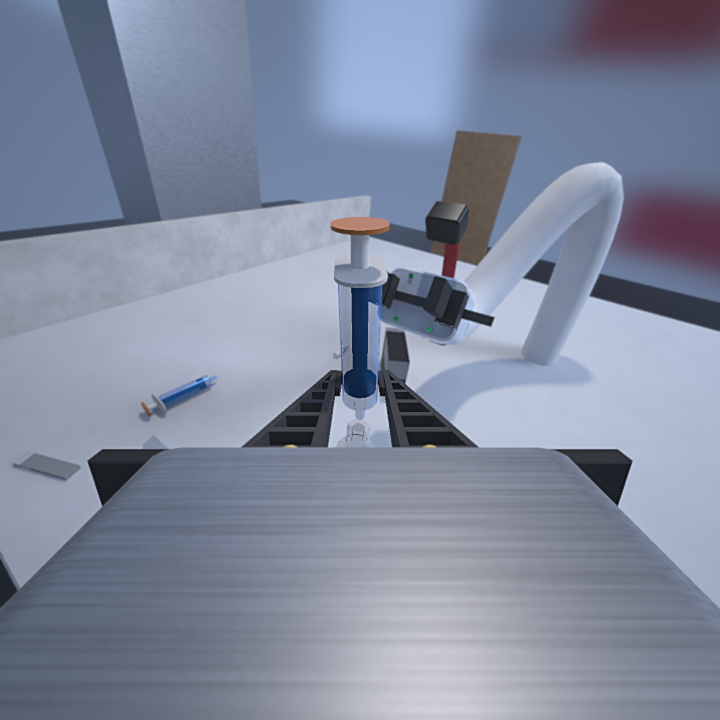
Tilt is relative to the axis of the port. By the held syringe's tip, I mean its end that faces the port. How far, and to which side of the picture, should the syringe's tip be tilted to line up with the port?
5.1° to the left
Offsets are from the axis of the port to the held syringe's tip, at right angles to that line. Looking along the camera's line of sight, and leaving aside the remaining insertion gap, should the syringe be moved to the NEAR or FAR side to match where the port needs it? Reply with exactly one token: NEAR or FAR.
NEAR
